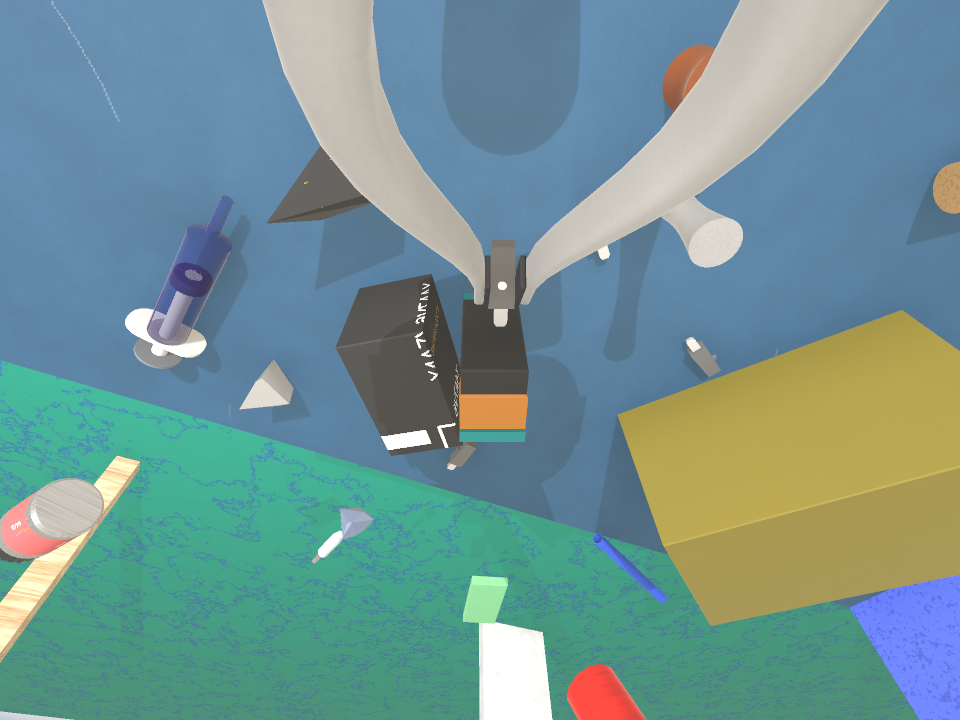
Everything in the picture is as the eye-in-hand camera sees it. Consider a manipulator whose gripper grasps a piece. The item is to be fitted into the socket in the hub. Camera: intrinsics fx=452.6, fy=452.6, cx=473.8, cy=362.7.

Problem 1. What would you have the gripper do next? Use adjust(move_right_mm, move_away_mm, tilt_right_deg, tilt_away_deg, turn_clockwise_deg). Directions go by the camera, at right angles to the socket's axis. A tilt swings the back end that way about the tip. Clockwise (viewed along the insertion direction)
adjust(0.0, 0.0, 0, 0, 0)

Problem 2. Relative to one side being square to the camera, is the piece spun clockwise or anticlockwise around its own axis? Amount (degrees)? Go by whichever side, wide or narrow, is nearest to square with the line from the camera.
Unclear from this view: somewhere between 5.0 deg clockwise and 27.0 deg anticlockwise. A closer look or another angle would help.

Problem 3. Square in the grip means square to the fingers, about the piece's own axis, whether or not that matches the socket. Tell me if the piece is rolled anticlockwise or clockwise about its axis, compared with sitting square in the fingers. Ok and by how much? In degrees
Can't tell exactly from this view: probably between 23.0 deg clockwise and 10.0 deg anticlockwise. A closer look or another angle would help.
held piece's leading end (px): (500, 325)
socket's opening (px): (500, 326)
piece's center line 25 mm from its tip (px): (502, 257)
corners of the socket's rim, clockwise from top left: (492, 324), (506, 324), (507, 329), (493, 329)
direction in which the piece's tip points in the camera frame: [0.00, 0.78, 0.62]
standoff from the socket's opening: 1 mm
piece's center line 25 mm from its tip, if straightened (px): (502, 257)
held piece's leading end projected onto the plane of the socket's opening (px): (500, 326)
